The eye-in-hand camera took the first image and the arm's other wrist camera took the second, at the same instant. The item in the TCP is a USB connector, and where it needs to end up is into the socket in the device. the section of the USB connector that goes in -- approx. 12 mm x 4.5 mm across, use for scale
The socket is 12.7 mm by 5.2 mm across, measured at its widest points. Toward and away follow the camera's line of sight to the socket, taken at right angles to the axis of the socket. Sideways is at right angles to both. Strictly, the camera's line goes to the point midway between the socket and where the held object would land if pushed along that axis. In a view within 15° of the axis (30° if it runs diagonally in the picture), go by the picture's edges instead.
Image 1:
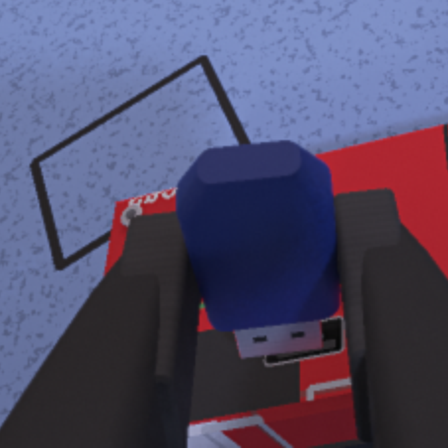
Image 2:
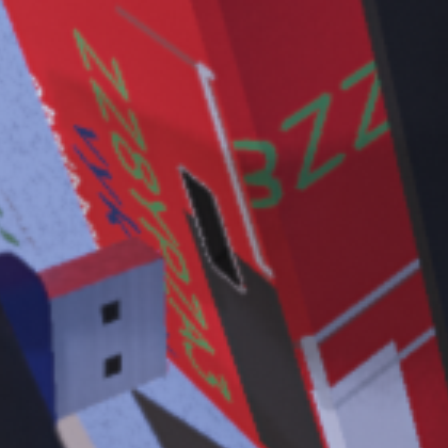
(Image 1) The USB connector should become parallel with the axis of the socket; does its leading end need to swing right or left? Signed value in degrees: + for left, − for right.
-14
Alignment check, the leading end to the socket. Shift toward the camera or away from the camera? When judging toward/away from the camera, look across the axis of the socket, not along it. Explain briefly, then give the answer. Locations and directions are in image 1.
Image 1: leading end at (281, 338), socket at (304, 341)
Image 2: leading end at (153, 304), socket at (212, 229)
Let g be the gap along the axis, d the offset away from image 1's camera, and s the offset to the right in image 1
s ≈ -2.1 mm
In image 1 it looks 2.6 mm out along the axis: 0.53 g + 0.84 d + 0.01 s = 2.6
In image 2 it looks 7.9 mm out along the axis: 0.96 g + 0.29 d - 0.03 s = 7.9
Solving: g = 8.9 mm, d = -2.5 mm
Answer: away
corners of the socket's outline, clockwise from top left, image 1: (266, 332), (342, 317), (343, 350), (265, 365)
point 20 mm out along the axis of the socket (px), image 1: (251, 284)
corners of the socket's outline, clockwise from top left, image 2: (179, 165), (213, 193), (244, 292), (211, 263)
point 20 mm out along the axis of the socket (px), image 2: (29, 356)
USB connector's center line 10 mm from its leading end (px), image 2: (54, 343)
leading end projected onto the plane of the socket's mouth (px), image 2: (233, 247)
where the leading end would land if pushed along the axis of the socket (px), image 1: (304, 362)
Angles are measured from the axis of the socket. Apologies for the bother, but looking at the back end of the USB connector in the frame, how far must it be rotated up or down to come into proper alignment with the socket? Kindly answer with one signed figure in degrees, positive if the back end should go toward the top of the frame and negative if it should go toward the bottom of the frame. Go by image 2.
-12°
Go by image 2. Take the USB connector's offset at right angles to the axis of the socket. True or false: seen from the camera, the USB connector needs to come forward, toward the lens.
False
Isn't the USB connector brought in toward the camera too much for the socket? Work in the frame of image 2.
Yes
